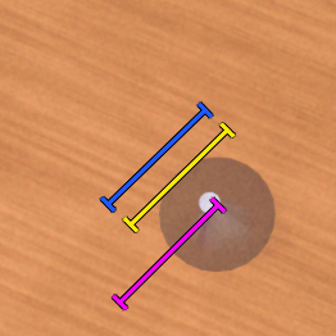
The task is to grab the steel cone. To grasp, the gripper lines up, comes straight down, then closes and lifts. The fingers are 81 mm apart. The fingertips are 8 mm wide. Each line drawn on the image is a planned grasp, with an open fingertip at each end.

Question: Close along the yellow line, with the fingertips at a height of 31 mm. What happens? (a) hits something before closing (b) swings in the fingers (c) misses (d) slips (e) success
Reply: c
